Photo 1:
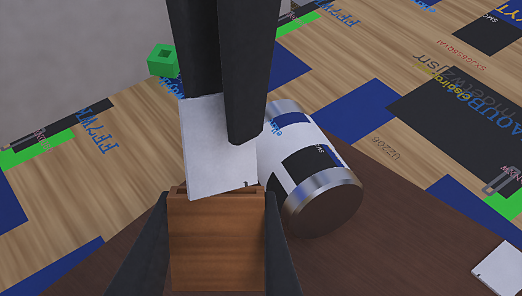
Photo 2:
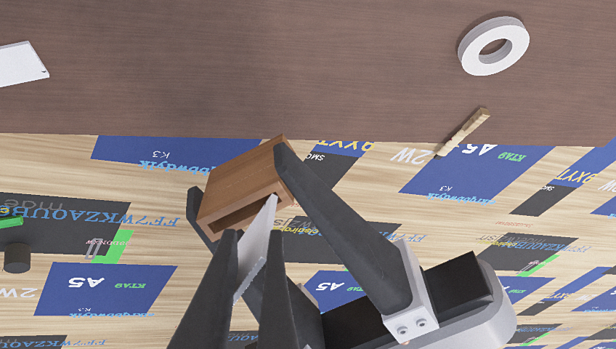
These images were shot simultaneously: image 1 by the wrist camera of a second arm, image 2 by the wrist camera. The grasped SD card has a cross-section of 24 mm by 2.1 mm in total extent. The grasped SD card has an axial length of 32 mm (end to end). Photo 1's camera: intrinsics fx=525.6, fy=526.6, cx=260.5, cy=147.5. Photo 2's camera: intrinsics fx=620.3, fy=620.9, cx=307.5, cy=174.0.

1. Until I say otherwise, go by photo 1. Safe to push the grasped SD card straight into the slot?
No. Swing the grasped SD card's rear end 3° right, pivoting on its leading end. Turn it 29° clockwise, as seen from its rear end. Shift the grasped SD card 2 mm left and 4 mm to the far side. Then guide it straight in.

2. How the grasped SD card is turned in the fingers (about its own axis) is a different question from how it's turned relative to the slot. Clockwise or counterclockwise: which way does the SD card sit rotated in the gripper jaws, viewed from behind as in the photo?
Clockwise

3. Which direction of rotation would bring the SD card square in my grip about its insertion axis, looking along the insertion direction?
Counterclockwise
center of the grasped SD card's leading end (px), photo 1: x=223, y=191
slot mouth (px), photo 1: x=216, y=191
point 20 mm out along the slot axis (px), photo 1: x=214, y=133
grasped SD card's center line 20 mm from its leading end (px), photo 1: x=219, y=131
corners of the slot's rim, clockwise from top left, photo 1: x=177, y=188, x=256, y=188, x=256, y=193, x=175, y=193
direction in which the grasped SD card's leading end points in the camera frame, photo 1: [0.05, 0.95, 0.32]
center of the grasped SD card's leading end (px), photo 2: x=256, y=220
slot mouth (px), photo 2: x=244, y=213
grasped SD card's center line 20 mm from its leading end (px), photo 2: x=249, y=259
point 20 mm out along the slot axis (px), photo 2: x=237, y=250
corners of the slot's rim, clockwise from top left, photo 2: x=206, y=224, x=275, y=191, x=282, y=201, x=214, y=234
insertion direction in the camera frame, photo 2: [0.00, -0.49, 0.87]
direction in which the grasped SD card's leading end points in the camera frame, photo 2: [0.05, -0.52, 0.86]
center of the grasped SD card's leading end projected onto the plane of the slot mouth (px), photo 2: x=257, y=218
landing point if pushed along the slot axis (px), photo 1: x=223, y=195

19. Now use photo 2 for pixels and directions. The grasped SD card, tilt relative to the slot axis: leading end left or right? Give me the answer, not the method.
right
